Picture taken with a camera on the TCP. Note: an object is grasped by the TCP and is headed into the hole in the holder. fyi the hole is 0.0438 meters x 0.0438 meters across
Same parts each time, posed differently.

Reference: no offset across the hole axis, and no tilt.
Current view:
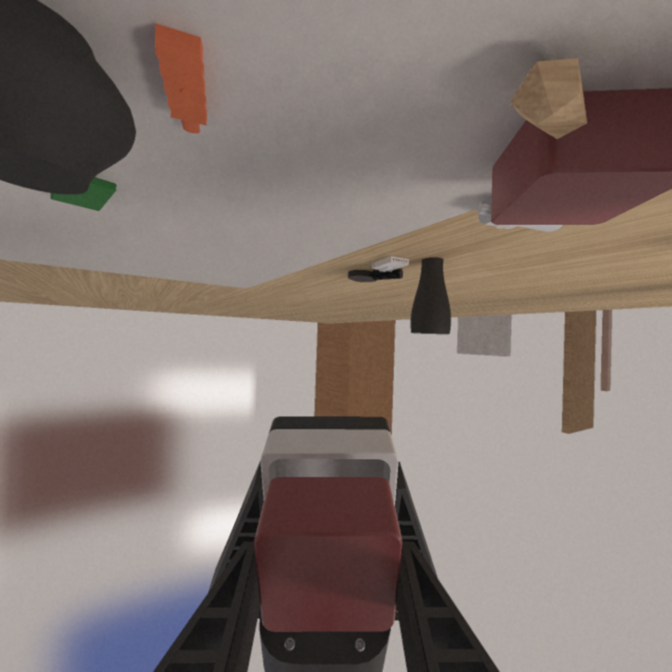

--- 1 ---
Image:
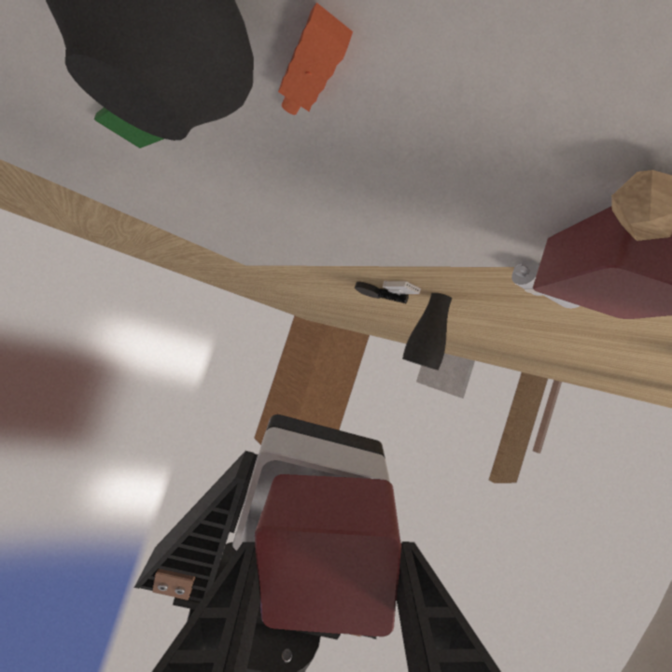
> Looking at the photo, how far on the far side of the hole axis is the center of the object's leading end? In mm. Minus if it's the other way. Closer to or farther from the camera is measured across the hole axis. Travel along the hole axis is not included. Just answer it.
-2

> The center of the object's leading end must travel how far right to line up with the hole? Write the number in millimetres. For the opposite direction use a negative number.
-8

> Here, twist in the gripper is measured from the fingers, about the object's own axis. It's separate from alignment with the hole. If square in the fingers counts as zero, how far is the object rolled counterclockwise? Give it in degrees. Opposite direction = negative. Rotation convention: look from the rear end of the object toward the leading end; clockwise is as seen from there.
0

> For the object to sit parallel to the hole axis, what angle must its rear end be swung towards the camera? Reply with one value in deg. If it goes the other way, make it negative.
-1

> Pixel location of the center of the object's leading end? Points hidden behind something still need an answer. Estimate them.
(332, 523)

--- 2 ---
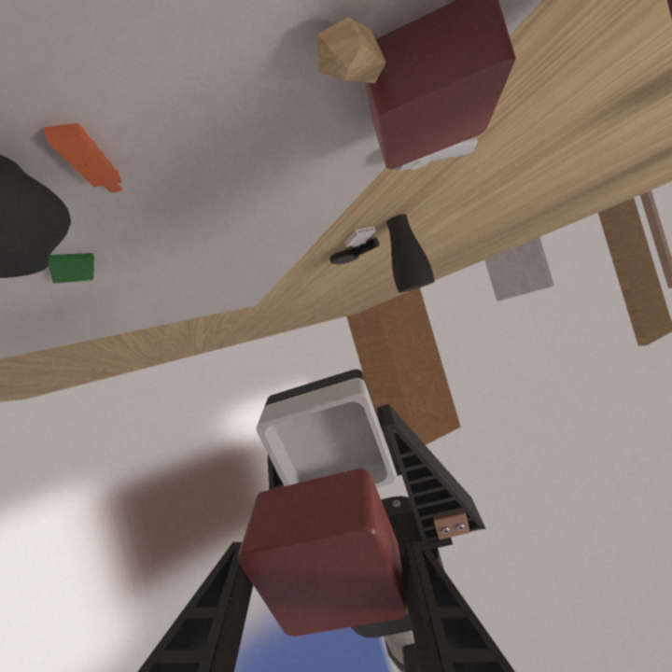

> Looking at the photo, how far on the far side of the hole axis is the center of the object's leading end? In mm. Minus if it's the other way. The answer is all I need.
+5

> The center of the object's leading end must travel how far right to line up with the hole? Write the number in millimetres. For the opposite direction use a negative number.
-1

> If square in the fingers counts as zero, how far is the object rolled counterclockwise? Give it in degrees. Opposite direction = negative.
+19

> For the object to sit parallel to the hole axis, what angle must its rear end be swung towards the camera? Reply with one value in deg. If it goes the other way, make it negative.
+2

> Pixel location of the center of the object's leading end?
(328, 521)

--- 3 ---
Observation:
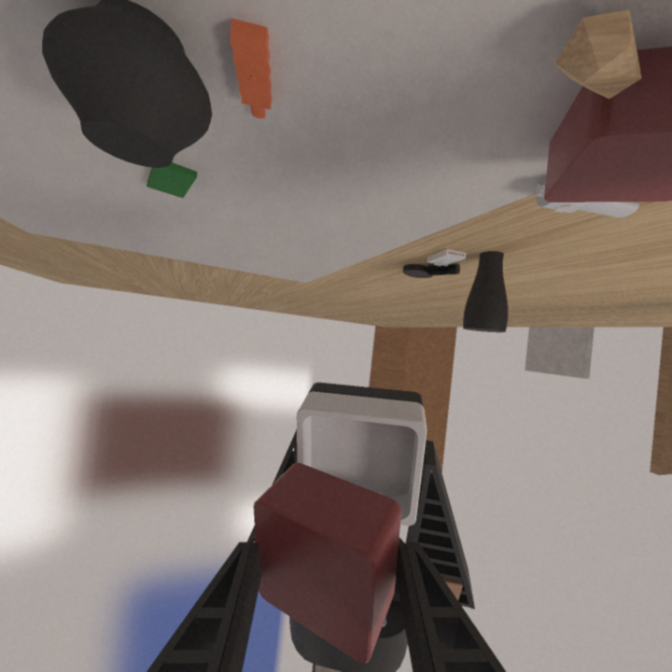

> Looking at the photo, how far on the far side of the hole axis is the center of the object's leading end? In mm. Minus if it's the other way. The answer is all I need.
+10

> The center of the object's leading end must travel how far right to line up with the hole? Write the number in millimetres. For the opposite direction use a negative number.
+2

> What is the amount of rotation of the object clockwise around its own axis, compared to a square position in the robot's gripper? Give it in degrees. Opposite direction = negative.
+1

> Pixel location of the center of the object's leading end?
(342, 526)

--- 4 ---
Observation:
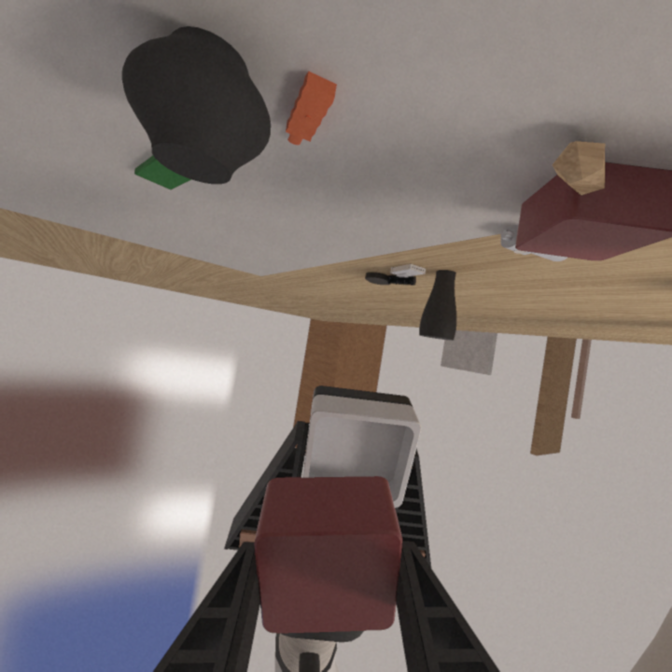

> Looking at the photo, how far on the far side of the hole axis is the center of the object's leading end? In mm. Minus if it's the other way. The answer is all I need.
-3

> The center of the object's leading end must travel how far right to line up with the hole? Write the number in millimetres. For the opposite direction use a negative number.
+13

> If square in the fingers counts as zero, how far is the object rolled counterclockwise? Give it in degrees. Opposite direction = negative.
0

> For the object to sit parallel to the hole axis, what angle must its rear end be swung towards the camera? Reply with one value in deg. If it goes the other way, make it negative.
0

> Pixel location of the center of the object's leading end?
(328, 522)

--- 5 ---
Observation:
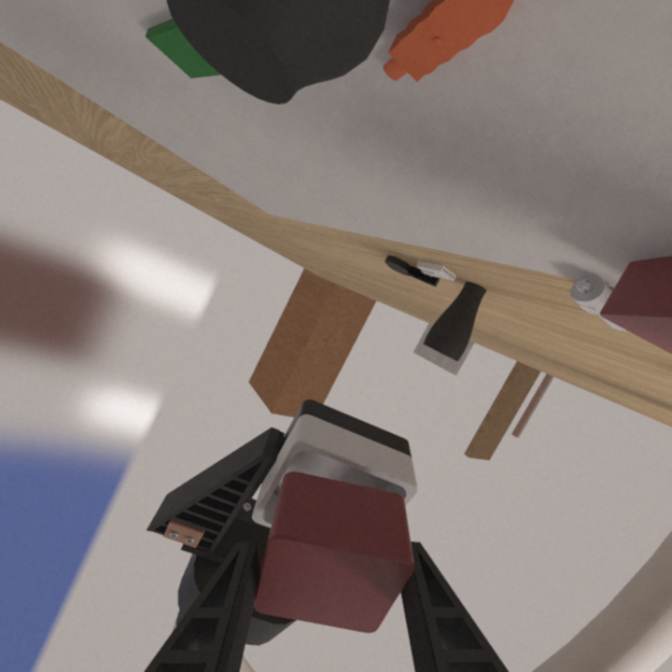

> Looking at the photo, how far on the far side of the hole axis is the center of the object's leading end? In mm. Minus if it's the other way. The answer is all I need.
-2

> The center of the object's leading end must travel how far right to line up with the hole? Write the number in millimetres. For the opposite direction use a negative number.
-1

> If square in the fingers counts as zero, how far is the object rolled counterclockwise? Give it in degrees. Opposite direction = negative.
-13

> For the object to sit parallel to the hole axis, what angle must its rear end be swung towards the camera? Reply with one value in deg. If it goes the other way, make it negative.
0

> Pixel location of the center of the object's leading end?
(332, 520)
